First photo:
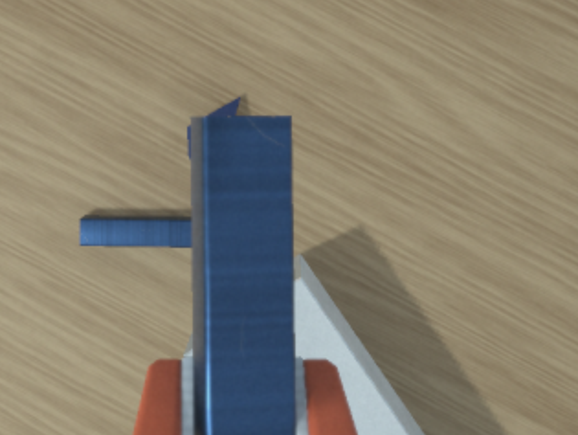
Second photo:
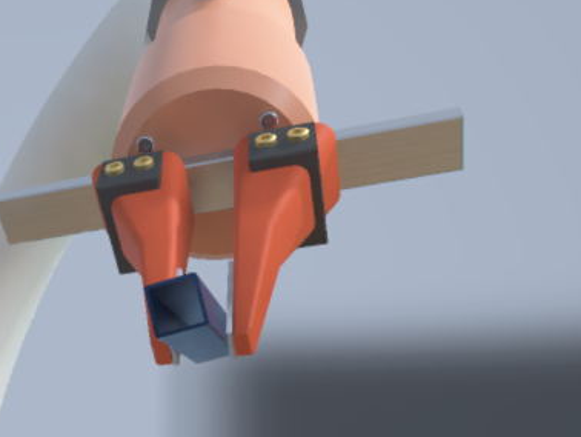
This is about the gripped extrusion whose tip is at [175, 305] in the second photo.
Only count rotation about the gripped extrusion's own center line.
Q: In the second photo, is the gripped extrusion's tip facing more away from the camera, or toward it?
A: Toward
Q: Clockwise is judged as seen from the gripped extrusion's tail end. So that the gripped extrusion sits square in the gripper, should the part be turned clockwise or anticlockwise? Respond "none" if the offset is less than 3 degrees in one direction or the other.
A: Anticlockwise
